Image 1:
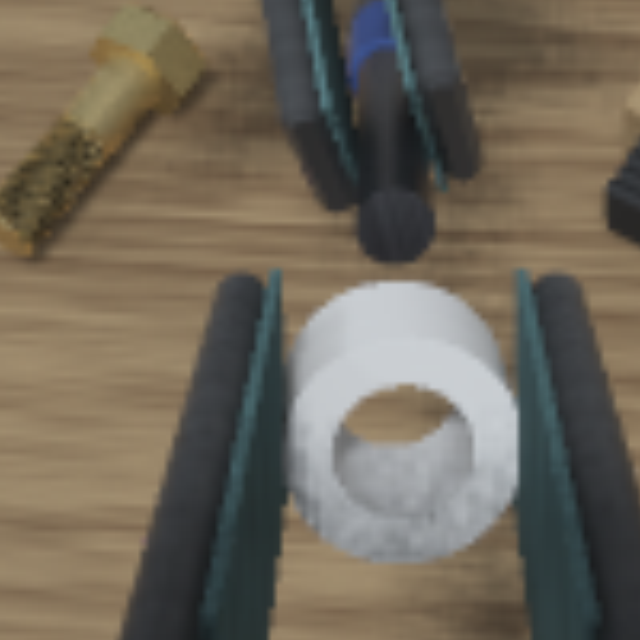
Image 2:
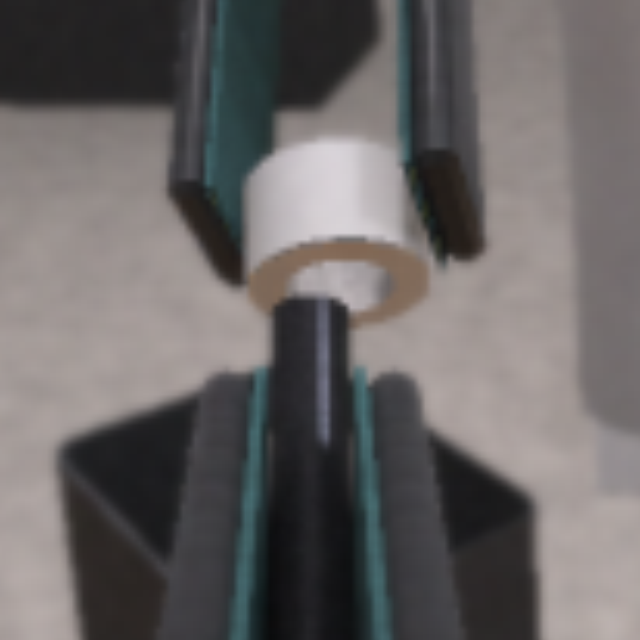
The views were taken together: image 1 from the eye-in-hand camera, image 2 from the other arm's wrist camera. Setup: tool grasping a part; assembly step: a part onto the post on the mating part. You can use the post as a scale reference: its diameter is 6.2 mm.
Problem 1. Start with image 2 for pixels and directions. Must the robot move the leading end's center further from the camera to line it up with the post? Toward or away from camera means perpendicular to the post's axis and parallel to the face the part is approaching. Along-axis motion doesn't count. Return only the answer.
No
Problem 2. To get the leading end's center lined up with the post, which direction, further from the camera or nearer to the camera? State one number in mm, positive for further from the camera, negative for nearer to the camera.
-9.0
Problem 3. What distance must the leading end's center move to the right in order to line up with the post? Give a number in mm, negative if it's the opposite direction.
-2.4
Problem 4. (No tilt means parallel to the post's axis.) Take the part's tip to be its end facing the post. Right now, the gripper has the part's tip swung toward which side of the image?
Right
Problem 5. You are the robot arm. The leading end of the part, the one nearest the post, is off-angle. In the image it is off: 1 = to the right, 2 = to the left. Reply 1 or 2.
1
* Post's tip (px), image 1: (394, 227)
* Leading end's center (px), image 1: (394, 385)
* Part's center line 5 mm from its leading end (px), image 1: (398, 417)
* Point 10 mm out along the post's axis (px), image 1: (397, 280)
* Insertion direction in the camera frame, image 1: [-0.01, -0.18, 0.98]
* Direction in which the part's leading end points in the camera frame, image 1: [-0.06, -0.16, 0.99]
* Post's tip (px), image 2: (310, 314)
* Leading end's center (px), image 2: (339, 288)
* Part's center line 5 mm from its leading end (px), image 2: (336, 238)
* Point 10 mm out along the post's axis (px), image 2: (310, 205)
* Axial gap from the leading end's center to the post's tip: 7.3 mm
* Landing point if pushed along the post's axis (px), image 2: (340, 365)
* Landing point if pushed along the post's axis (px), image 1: (392, 341)
